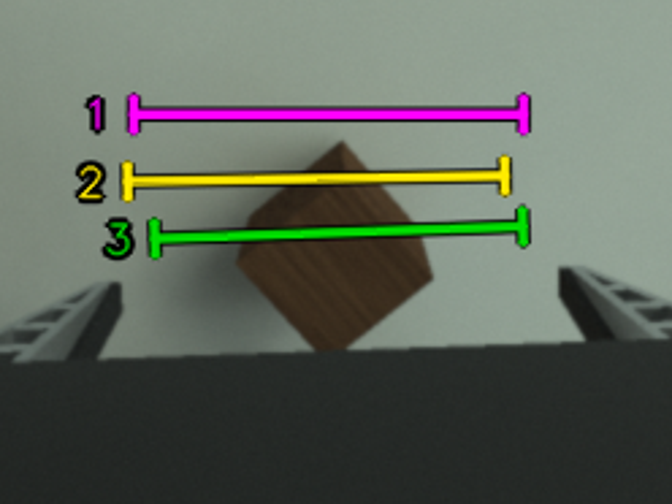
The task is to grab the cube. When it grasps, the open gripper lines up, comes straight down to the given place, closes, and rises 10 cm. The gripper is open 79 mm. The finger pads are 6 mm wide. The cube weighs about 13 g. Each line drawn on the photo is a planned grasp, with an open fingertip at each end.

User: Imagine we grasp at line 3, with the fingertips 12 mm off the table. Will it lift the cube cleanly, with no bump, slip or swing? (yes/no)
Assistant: yes
